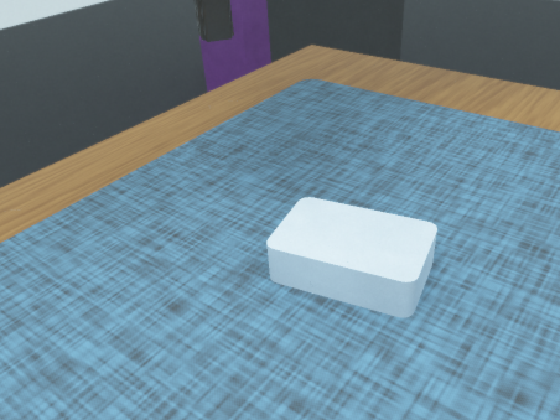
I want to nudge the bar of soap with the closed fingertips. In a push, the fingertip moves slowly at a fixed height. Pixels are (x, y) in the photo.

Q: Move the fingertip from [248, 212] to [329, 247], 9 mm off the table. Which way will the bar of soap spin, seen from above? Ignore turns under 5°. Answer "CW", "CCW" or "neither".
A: neither
